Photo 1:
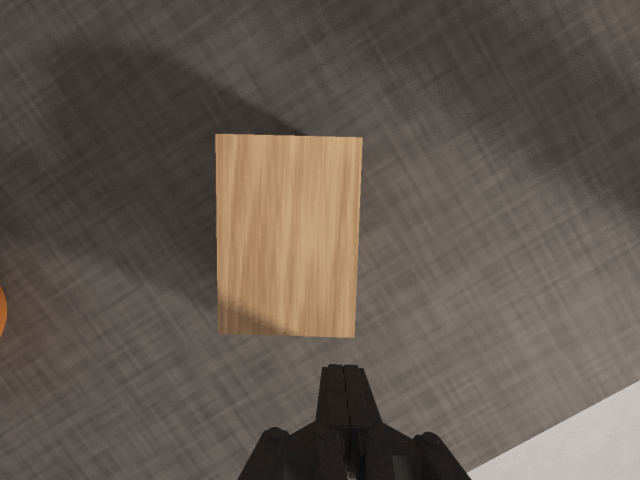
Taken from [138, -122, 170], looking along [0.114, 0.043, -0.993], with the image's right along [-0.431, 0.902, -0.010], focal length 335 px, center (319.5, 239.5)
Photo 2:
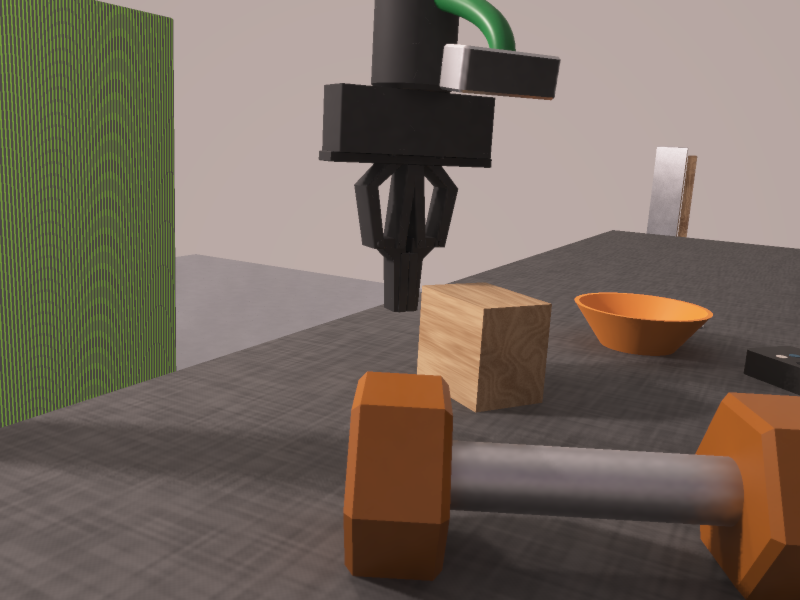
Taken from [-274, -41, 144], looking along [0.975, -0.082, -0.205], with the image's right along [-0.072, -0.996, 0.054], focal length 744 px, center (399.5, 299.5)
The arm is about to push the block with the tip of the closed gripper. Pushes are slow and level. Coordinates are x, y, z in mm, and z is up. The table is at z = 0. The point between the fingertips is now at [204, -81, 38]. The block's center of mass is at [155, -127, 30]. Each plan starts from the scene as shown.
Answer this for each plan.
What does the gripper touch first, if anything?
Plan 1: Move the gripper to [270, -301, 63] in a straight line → Nothing
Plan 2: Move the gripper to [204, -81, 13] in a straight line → Nothing
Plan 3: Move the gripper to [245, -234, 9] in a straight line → The bowl
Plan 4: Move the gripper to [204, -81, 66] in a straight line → Nothing
